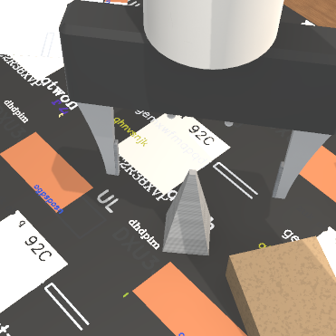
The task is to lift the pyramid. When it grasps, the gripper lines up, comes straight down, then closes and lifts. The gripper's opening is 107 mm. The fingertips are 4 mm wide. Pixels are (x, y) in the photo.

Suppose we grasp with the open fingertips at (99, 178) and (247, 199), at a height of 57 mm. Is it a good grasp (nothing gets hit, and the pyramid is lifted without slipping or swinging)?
Yes
